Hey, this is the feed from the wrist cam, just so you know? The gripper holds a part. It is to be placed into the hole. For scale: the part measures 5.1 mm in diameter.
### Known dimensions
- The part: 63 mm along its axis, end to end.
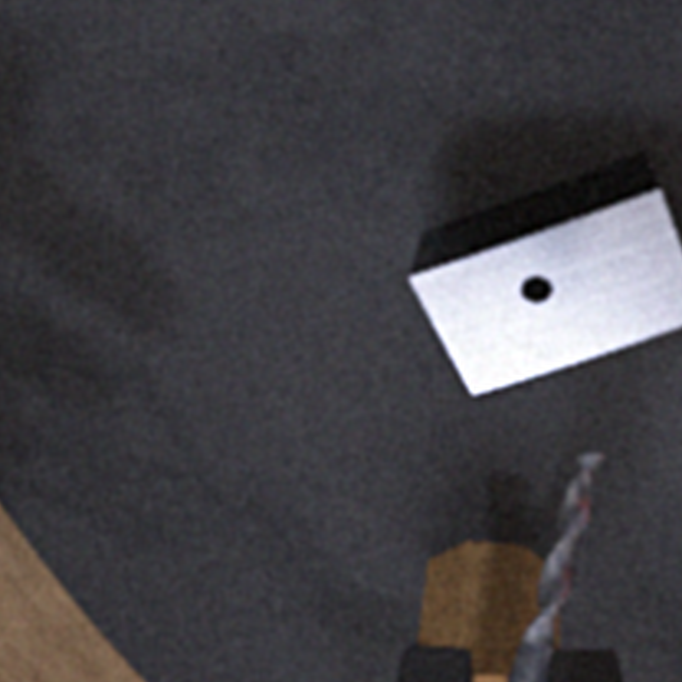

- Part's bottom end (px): [589, 458]
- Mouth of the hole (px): [536, 290]
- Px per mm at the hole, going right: 5.8
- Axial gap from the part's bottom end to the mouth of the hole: 24.5 mm
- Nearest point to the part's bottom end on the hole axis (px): [537, 377]
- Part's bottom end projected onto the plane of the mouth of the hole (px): [581, 366]

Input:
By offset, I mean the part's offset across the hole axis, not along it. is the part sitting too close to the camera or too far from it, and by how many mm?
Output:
too far from the camera, 17.3 mm

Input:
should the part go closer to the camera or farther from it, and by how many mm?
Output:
closer to the camera, 17.3 mm

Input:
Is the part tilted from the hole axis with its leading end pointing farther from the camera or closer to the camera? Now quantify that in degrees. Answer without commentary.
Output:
Closer, 5°

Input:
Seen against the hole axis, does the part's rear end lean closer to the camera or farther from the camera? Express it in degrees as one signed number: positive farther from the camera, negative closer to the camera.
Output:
+5

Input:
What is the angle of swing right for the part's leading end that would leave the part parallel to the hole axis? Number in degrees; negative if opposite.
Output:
-14

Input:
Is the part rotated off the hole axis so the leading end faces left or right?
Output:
Right
